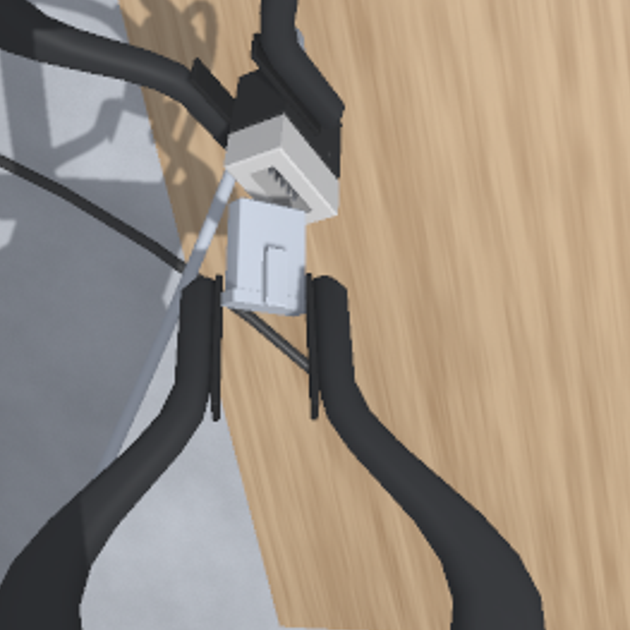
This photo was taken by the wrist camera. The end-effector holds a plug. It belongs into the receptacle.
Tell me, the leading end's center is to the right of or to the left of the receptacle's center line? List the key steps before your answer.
Leading end at [267, 206], receptacle at [281, 193]
Gap along the axis ≈ 3.4 mm
Pushed straight in, it lands at [269, 191]
Its miss has a component of 12.5 px to the left
Scale that way ≈ 5.76 px/mm
Offset = 12.5 / 5.76 = 2.2 mm
Answer: Left
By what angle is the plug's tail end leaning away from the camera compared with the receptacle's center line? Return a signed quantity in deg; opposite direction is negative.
+20
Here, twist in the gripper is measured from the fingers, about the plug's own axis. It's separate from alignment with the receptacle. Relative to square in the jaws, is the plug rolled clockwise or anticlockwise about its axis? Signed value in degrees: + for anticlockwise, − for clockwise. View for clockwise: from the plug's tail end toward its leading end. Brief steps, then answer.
Across its leading end, its midline runs from [234, 199] to [299, 213]
Square in the fingers, that would run from [229, 205] to [305, 207]
So it's rolled about 31° clockwise
Answer: -31
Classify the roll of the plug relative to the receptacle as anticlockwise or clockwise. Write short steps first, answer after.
Across its leading end, its midline runs from [234, 199] to [299, 213]
Matched to the receptacle, that would run from [246, 195] to [287, 216]
So it's rolled about 26° anticlockwise
Answer: Anticlockwise
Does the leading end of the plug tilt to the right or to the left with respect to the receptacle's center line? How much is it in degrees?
Left, 5°
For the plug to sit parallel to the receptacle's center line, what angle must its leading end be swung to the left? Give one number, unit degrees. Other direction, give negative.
-5
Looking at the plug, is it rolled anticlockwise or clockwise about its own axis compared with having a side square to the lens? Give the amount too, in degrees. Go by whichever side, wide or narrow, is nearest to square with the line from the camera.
Clockwise, 31°
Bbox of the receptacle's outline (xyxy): [248, 165, 313, 218]
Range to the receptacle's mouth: 14.7 cm
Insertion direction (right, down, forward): [0.09, -0.72, 0.69]
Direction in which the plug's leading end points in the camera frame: [0.02, -0.92, 0.40]
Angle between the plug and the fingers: 20°
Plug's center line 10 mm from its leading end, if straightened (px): [261, 254]
